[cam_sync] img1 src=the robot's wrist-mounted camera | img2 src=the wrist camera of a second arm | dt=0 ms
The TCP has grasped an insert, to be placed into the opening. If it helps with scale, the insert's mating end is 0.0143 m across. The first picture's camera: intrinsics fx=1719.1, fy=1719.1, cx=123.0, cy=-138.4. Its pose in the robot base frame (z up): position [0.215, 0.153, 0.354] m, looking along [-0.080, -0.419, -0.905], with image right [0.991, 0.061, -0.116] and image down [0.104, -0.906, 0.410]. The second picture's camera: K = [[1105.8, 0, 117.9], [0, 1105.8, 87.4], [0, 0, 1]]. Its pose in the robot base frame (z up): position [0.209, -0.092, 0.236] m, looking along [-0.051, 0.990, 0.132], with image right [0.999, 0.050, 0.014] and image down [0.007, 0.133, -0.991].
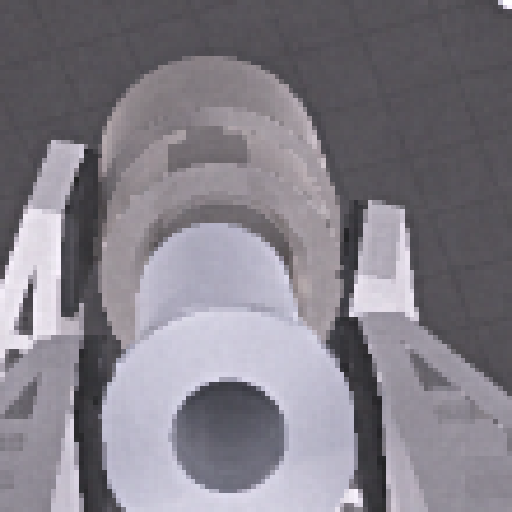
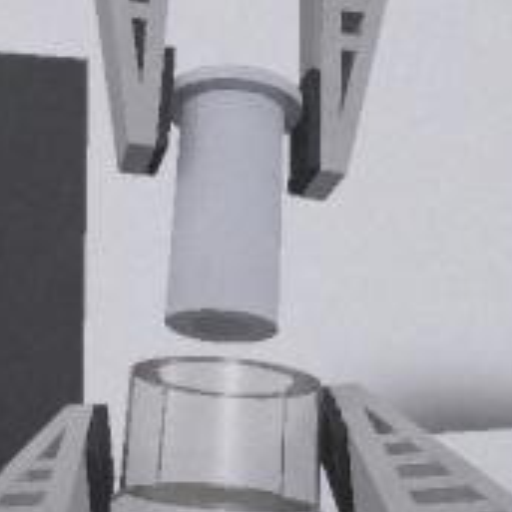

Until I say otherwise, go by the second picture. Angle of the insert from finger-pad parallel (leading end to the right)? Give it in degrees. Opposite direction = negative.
0
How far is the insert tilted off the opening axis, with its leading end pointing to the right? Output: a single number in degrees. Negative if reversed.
0
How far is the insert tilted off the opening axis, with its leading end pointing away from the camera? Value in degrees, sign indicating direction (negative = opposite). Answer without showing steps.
-3
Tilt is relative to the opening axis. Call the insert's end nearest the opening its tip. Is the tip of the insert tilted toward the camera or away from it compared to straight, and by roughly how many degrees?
Toward the camera, 3°
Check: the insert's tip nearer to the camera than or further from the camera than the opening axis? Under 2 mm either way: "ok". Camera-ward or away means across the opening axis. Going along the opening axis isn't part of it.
ok
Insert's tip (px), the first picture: (215, 298)
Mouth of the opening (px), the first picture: (221, 280)
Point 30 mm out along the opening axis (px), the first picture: (234, 412)
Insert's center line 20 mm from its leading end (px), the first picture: (222, 375)
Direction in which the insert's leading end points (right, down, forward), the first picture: [0.02, -0.06, 1.00]
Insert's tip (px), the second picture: (221, 326)
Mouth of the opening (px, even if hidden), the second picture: (225, 378)
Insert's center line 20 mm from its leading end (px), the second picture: (228, 181)
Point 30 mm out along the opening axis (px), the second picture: (237, 153)
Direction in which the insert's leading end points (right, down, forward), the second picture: [-0.10, 0.87, -0.48]
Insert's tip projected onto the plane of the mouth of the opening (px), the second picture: (218, 379)
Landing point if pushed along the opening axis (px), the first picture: (212, 274)
